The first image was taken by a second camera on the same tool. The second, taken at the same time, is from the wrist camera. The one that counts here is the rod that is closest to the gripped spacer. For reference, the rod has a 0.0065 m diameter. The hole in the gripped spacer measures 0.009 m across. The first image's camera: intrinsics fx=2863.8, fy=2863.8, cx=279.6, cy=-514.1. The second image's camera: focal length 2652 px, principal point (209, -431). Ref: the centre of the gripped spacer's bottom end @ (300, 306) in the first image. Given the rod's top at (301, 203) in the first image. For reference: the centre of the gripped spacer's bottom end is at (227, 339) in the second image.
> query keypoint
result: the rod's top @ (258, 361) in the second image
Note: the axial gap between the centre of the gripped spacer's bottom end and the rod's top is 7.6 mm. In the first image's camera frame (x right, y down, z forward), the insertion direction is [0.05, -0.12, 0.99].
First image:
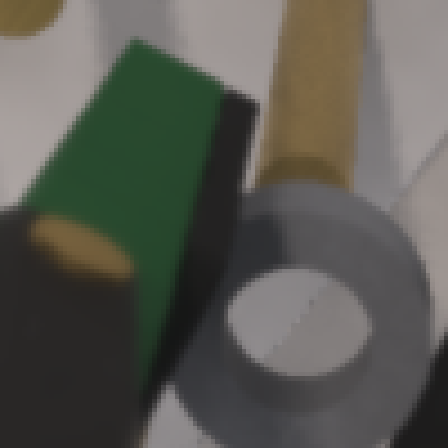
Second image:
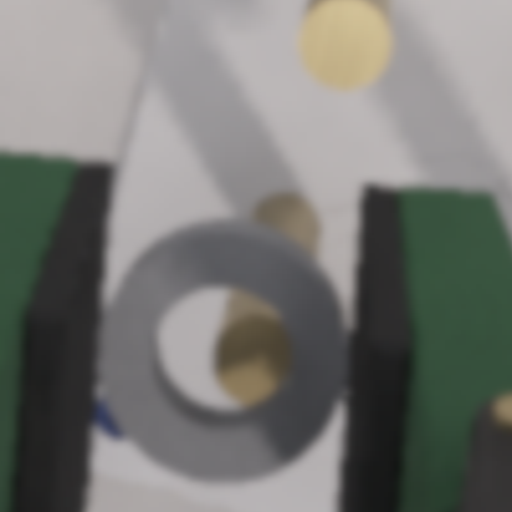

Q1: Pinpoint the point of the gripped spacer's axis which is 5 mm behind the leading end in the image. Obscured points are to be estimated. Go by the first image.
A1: (297, 340)
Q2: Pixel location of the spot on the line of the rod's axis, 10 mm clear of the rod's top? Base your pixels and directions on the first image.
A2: (293, 264)
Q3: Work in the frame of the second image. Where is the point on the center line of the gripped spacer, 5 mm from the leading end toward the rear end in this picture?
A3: (222, 357)
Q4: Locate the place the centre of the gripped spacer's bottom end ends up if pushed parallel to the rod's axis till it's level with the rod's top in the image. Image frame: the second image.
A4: (233, 313)
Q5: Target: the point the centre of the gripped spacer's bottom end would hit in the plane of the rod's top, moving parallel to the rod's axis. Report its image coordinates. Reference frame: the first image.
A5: (306, 258)
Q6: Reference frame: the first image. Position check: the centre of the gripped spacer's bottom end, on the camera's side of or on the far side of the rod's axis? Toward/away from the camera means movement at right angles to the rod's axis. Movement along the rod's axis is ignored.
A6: Far side
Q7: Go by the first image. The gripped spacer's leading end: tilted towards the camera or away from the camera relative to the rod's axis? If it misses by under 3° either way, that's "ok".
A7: ok
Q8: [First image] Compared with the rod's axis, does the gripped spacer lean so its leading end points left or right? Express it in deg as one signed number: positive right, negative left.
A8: 0
